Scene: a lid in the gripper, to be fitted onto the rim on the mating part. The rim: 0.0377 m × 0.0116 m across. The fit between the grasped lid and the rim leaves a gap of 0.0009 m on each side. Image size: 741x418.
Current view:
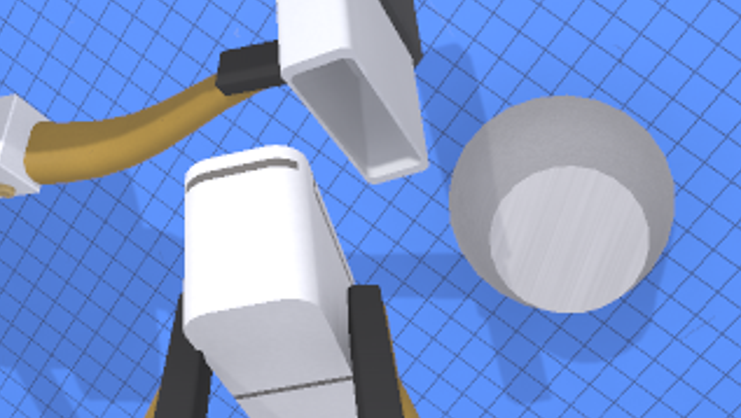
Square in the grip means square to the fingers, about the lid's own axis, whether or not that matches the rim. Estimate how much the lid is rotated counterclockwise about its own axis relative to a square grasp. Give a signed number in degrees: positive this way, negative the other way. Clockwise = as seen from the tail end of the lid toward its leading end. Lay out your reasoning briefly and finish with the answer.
Across its leading end, its midline runs from [224, 246] to [332, 224]
Square in the fingers, that would run from [221, 239] to [334, 231]
So it's rolled about 12° counterclockwise
Final answer: +12

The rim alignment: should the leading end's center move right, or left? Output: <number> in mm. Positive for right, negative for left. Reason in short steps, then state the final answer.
Leading end at [277, 235], rim at [361, 123]
Gap along the axis ≈ 16.0 mm
Pushed straight on, it lands at [273, 151]
Its miss has a component of 89.2 px left
Scale that way ≈ 6.08 px/mm
Offset = 89.2 / 6.08 = 14.7 mm
Final answer: +14.7

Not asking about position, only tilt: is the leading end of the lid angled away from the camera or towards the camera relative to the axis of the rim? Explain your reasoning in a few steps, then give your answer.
If it were straight, the lid would be seen about 62° from end-on
It's seen about 56° from end-on
Its tail end leans 62 - 56 = 6° towards the camera, so its leading end points away from the camera
Final answer: Away

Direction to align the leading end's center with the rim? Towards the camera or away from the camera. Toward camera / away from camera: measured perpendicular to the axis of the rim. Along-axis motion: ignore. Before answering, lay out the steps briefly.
Leading end at [277, 235], rim at [361, 123]
Gap along the axis ≈ 16.0 mm
Pushed straight on, it lands at [273, 151]
Its miss has a component of 20.2 px away from the camera
Scale that way ≈ 3.45 px/mm
Offset = 20.2 / 3.45 = 5.9 mm
Final answer: Towards

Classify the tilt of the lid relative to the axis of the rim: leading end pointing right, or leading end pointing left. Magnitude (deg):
Left, 1 degree

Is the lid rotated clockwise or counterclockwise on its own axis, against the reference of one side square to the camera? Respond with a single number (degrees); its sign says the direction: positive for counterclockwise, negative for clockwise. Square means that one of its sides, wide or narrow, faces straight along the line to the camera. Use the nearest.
+13

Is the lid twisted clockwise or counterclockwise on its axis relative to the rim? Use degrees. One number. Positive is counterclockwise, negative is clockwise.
-12

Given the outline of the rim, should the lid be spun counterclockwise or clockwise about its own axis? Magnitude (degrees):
Counterclockwise, 12 degrees
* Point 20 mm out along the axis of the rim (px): [373, 232]
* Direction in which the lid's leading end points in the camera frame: [-0.07, -0.80, 0.60]
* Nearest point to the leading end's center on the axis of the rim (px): [370, 209]
